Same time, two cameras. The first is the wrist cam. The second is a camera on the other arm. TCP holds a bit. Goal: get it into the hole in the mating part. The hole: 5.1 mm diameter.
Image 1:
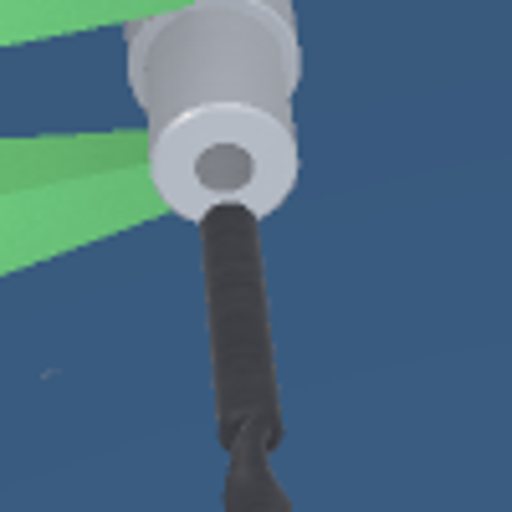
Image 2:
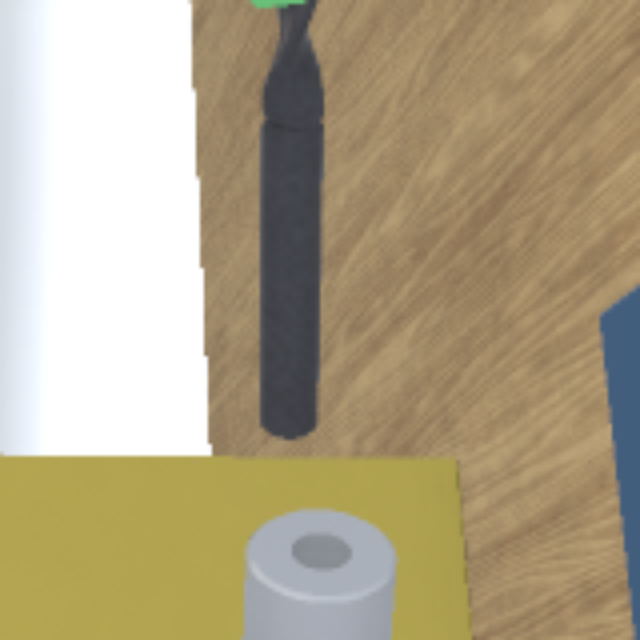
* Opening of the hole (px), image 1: [224, 167]
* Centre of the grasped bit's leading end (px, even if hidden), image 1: [228, 223]
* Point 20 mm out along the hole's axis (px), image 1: [239, 310]
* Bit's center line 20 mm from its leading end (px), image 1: [244, 374]
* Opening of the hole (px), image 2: [321, 551]
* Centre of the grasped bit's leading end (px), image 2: [288, 426]
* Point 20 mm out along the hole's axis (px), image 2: [333, 349]
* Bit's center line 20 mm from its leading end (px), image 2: [291, 208]
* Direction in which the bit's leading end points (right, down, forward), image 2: [0.02, 0.88, 0.48]
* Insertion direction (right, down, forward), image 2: [-0.01, 0.88, 0.48]
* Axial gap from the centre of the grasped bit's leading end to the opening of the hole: 13 mm
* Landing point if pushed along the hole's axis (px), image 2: [283, 553]
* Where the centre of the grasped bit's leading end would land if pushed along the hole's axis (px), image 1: [219, 136]
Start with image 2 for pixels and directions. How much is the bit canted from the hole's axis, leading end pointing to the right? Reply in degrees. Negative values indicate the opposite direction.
+2
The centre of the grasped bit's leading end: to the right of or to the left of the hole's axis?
Left
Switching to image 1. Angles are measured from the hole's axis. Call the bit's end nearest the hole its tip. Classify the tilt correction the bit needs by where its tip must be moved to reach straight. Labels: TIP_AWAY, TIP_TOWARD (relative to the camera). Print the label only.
TIP_TOWARD
